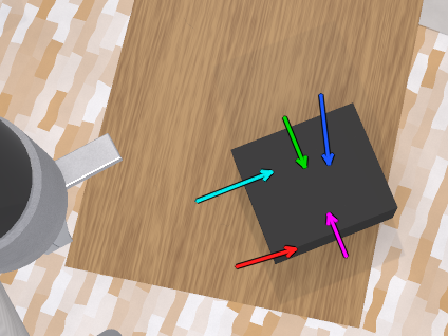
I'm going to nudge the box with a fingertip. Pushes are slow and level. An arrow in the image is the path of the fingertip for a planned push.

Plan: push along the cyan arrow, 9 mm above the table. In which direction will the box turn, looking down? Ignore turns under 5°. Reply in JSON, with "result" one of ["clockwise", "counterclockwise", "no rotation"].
{"result": "clockwise"}
